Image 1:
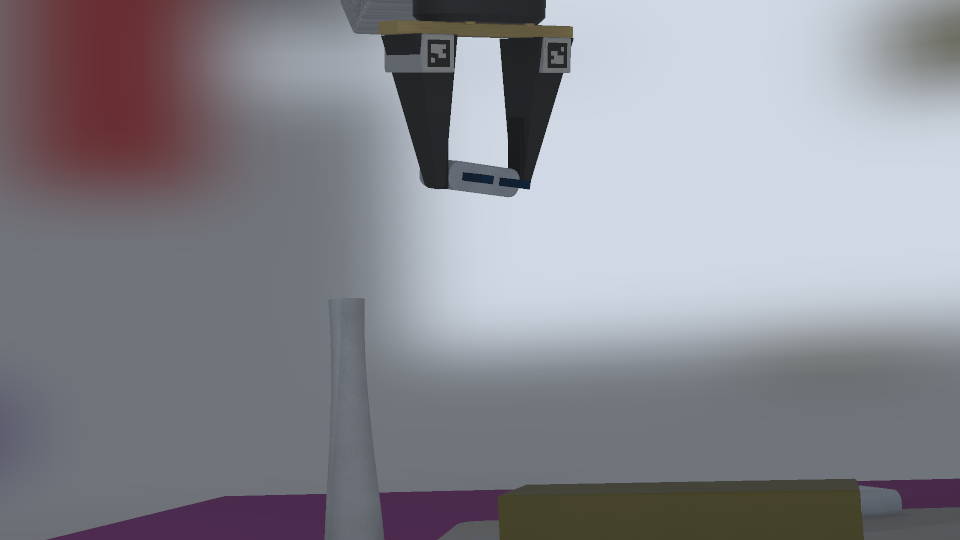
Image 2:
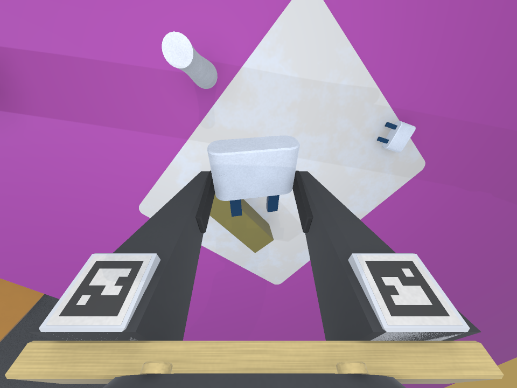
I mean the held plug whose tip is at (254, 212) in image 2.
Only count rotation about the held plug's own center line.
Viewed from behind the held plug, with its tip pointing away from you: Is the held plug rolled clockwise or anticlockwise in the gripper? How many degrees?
9 degrees anticlockwise
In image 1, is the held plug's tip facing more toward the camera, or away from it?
toward
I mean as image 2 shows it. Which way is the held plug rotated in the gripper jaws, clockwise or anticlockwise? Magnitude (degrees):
9 degrees anticlockwise
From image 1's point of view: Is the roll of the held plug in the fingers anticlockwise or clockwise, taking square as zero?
clockwise
